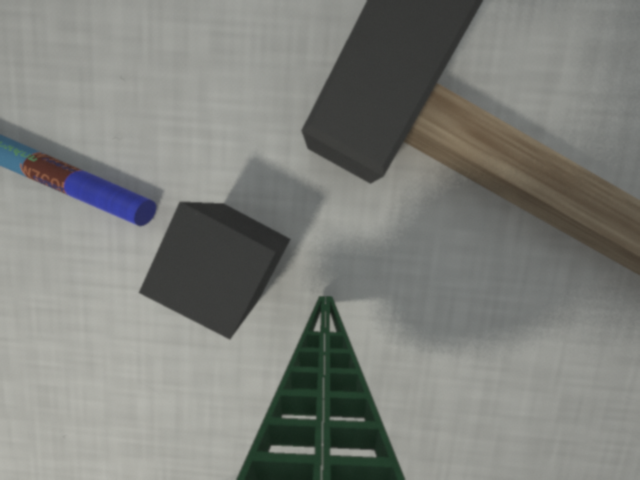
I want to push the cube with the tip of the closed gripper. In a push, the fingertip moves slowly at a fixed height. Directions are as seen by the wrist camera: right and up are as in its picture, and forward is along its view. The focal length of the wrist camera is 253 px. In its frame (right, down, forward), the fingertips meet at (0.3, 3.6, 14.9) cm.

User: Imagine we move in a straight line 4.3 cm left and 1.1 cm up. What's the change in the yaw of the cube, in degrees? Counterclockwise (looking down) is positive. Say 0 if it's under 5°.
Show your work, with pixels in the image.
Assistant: The push goes from (325, 301) to (252, 282).
In the image, it goes mostly left.
The center of mass is at (226, 261). Projected to the push's height, it's at (238, 255).
The push's line passes below the center of mass.
Pushing left, below the center of mass, turns it clockwise.
Answer: -21

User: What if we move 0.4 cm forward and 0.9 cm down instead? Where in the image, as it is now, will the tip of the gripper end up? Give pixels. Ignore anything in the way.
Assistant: (325, 315)
